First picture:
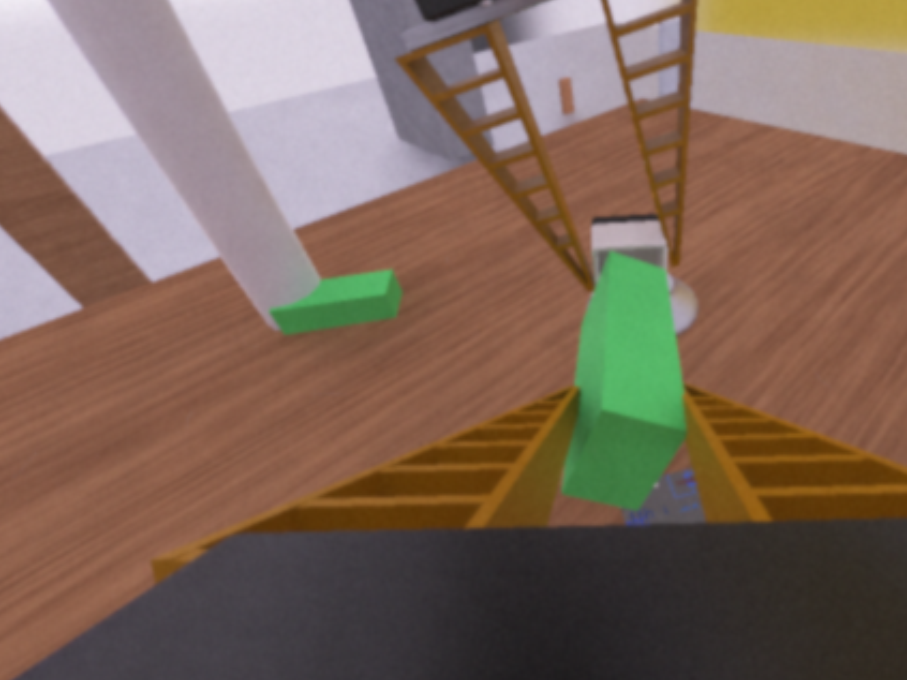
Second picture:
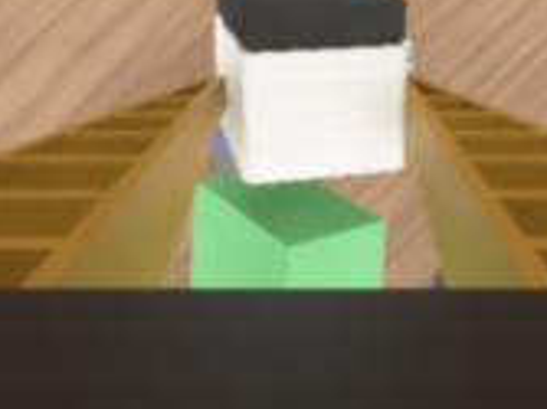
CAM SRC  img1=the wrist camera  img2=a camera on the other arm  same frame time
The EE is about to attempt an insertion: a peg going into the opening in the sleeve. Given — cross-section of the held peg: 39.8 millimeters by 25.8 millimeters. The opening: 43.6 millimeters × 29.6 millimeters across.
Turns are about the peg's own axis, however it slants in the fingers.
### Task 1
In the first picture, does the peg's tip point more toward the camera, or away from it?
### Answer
Away
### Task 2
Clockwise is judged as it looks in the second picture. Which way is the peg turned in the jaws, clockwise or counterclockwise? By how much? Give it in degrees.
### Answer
22 degrees counterclockwise
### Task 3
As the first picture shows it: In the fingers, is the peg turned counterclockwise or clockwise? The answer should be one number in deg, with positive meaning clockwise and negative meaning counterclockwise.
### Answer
22
